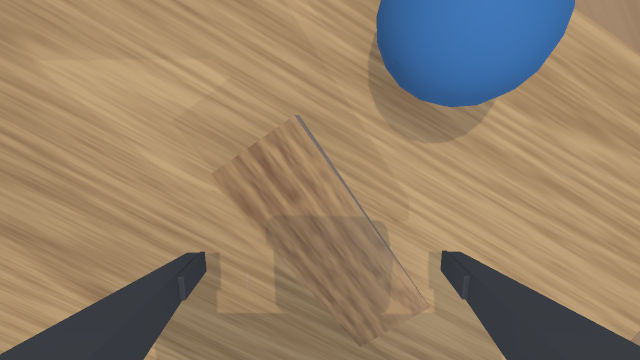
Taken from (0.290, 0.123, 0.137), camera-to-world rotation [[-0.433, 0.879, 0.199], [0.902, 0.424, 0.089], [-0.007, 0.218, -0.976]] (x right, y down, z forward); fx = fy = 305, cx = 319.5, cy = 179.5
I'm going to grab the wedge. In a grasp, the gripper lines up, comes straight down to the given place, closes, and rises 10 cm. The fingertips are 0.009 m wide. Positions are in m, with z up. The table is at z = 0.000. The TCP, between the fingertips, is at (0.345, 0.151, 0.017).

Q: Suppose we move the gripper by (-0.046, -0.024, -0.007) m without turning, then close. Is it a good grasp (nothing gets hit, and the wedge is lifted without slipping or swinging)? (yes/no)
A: no
